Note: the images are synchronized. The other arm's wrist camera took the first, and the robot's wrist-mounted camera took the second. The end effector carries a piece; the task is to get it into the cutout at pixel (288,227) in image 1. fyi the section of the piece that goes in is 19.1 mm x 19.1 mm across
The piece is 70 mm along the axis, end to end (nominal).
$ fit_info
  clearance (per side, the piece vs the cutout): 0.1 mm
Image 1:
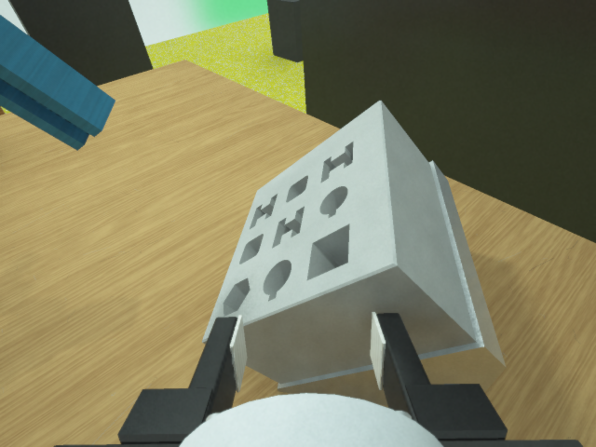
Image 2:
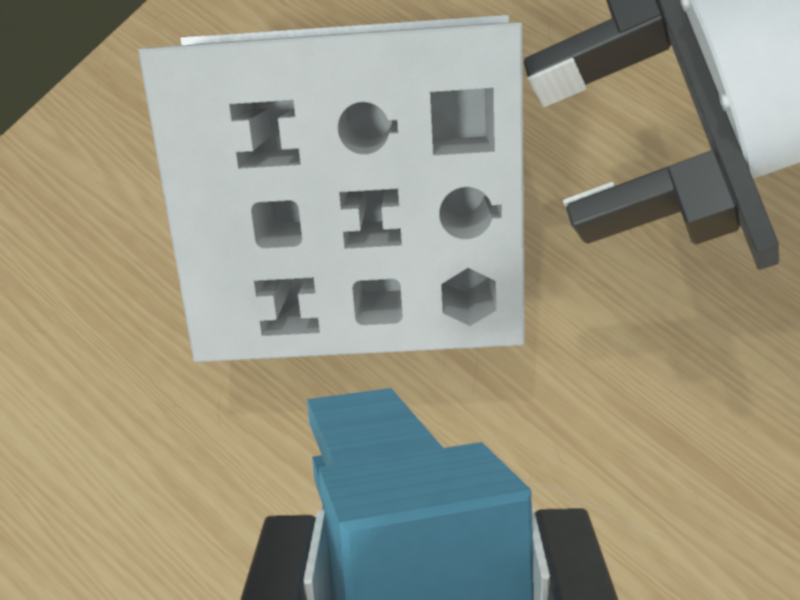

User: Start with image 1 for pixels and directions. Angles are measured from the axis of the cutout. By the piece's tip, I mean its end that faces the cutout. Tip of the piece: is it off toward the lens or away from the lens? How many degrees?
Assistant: Away from the lens, 19°

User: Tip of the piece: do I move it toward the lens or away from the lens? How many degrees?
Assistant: Toward the lens, 19°

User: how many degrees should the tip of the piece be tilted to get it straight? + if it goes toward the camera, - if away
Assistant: +19°

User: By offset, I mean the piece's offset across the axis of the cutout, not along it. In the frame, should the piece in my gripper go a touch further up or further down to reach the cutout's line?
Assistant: up

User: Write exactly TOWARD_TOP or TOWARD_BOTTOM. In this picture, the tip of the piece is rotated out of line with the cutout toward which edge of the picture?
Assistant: TOWARD_TOP

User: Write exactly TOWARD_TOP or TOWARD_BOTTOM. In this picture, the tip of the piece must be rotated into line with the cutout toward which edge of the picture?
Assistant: TOWARD_BOTTOM

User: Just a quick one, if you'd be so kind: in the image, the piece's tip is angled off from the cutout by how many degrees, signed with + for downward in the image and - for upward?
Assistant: -3°

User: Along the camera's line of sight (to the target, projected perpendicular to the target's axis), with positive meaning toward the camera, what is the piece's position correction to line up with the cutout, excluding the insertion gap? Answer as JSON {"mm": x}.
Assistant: {"mm": 18}
